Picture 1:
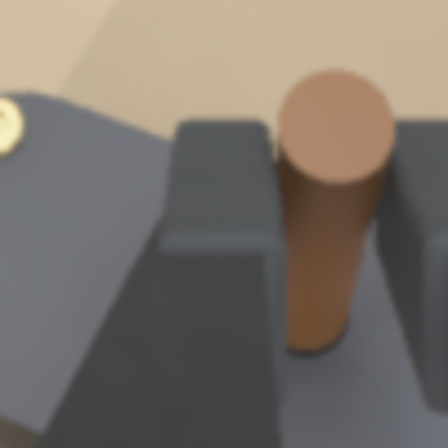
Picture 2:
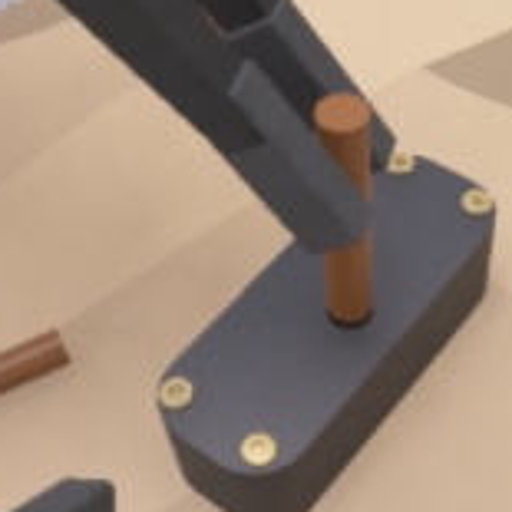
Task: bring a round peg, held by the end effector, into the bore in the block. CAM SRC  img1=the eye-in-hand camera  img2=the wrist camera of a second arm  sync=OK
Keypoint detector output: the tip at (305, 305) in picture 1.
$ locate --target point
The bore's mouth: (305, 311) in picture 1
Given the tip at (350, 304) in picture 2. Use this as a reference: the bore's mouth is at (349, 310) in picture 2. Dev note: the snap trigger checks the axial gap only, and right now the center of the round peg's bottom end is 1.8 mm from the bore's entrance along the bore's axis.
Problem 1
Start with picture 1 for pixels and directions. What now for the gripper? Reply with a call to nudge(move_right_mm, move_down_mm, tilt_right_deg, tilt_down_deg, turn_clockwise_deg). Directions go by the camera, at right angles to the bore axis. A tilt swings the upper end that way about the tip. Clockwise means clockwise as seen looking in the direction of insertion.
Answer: nudge(0.0, 0.1, 0, 0, 0)
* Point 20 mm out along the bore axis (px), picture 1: (315, 246)
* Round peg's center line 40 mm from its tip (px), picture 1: (331, 154)
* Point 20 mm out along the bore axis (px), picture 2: (347, 237)
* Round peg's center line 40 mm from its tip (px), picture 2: (343, 141)
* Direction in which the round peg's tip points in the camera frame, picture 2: [-0.01, 0.62, 0.78]
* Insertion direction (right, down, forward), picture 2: [-0.02, 0.62, 0.78]
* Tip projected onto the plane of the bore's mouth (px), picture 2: (350, 310)
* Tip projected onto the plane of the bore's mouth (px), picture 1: (305, 310)

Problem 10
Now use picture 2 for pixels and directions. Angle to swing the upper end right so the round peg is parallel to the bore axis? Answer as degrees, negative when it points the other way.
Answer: 0.2
